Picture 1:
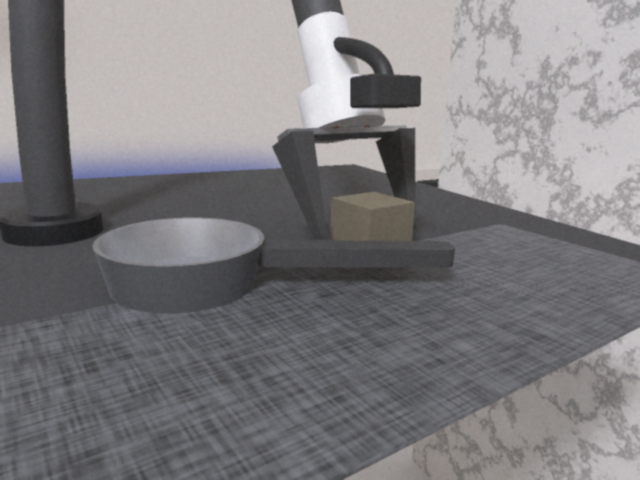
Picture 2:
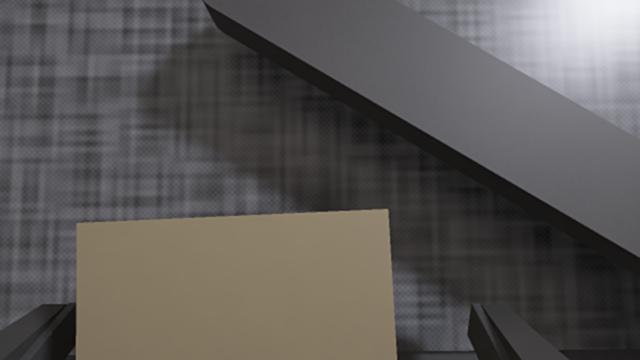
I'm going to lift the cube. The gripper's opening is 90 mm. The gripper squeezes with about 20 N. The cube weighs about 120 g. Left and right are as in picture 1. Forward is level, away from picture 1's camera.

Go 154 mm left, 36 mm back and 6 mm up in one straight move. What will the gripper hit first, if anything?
The cube
